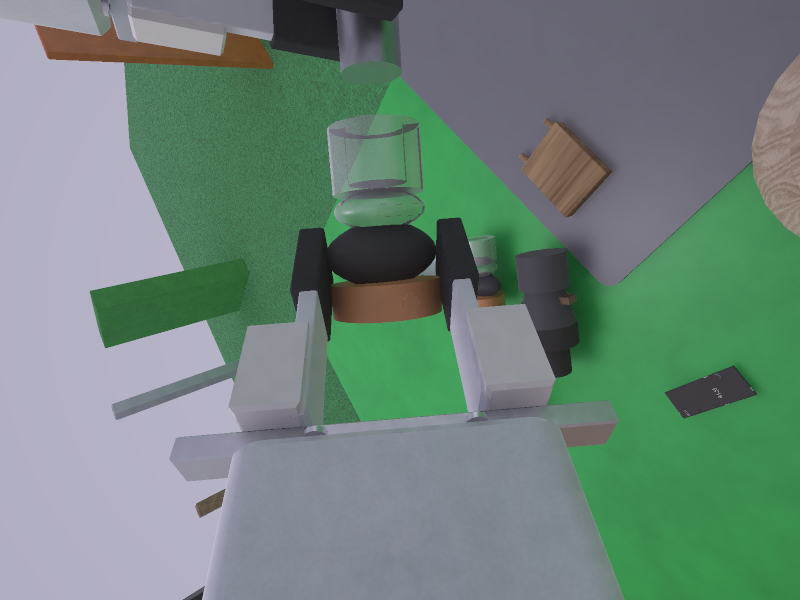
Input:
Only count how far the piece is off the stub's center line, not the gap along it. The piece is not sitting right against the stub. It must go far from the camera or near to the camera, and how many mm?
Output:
Near to the camera, by 5 mm.

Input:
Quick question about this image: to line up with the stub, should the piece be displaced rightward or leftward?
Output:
It should be displaced rightward.
